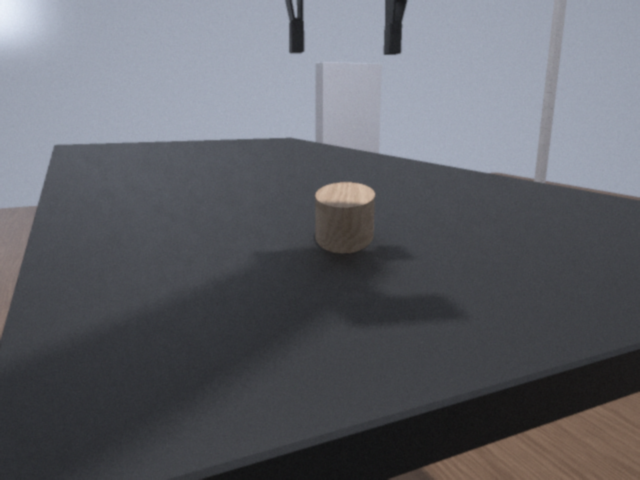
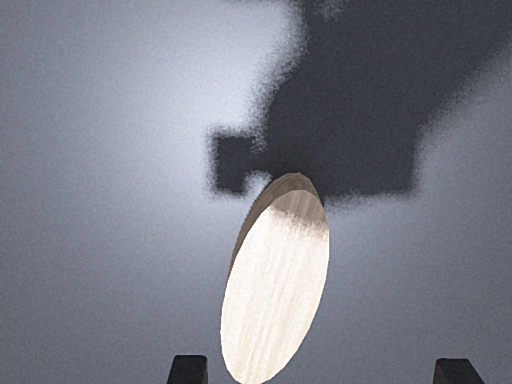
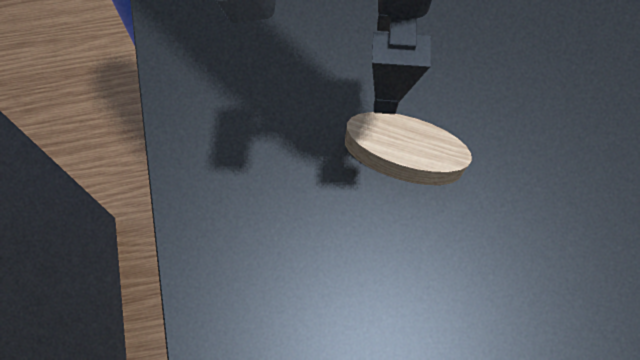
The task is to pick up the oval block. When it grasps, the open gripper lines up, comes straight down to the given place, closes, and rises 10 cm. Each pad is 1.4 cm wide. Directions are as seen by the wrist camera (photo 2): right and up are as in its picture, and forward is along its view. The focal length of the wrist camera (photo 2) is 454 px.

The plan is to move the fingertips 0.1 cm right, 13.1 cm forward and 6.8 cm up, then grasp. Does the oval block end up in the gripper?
No
